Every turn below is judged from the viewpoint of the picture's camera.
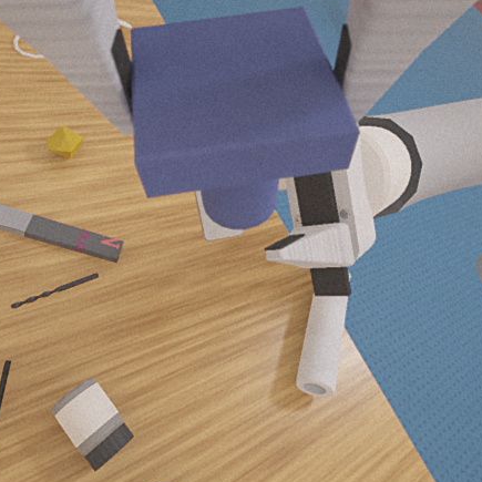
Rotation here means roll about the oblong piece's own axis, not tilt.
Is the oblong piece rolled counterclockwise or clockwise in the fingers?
Counterclockwise
